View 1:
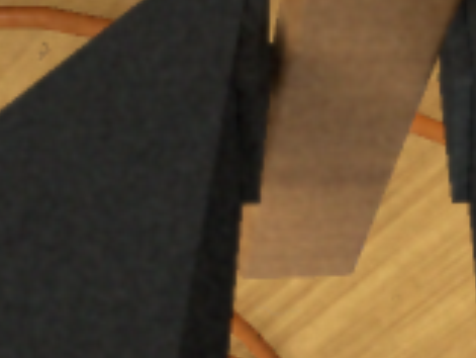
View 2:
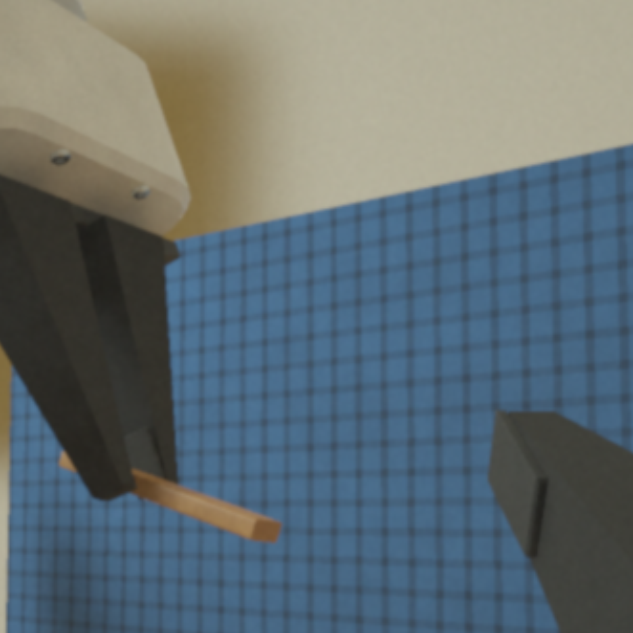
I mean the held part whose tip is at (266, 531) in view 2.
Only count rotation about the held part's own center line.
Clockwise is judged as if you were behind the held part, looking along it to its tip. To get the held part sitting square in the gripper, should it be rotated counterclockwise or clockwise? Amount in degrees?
Clockwise, 4.7 degrees
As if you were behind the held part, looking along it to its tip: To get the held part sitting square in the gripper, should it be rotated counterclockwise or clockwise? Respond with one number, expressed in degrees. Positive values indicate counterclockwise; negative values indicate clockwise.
-4.7
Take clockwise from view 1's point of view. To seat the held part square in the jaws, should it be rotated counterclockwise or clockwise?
Clockwise
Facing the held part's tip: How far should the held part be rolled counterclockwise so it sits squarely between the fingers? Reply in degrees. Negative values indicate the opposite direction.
4.7
